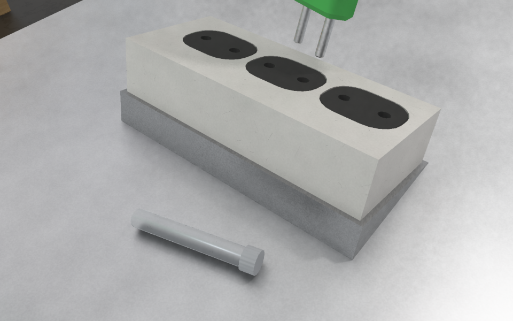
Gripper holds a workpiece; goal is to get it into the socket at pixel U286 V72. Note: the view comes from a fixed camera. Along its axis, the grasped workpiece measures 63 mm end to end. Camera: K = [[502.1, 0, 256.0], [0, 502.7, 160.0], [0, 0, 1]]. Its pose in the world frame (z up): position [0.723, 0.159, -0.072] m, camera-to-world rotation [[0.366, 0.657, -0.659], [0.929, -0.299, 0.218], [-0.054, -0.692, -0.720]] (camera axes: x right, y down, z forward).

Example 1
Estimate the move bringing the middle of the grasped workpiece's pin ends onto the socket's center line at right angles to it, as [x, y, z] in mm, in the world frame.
[6.4, -12.6, 3.9]

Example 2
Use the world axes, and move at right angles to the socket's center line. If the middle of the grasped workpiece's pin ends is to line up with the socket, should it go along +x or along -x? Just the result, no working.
+x

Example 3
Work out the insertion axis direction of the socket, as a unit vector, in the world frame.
[0.13, -0.23, -0.96]

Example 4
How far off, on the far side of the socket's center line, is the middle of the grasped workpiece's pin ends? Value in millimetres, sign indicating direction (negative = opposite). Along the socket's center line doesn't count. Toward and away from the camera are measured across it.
+12.2

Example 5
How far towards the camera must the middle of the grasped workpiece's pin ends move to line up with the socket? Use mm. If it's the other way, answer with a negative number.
+12.2

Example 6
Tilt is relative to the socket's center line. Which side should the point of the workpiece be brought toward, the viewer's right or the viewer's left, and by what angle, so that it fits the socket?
The viewer's right, 5.9°

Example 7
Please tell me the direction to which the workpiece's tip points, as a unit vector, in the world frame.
[0.18, -0.38, -0.91]

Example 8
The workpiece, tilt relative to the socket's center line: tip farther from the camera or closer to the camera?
closer

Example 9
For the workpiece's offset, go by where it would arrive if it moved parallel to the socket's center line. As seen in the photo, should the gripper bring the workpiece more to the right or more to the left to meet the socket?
It should bring it more to the left.

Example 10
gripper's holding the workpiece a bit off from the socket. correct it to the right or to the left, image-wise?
to the left

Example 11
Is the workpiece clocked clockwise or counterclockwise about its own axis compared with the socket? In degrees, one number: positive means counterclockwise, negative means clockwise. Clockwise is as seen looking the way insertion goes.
-24.8

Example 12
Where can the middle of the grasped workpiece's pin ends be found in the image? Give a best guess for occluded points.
[307, 49]

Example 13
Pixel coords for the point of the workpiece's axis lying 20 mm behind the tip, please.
[320, 6]

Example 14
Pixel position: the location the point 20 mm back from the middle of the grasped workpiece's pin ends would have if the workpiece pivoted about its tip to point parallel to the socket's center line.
[315, 6]

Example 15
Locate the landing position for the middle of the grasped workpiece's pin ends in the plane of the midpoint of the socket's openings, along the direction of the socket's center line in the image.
[305, 65]
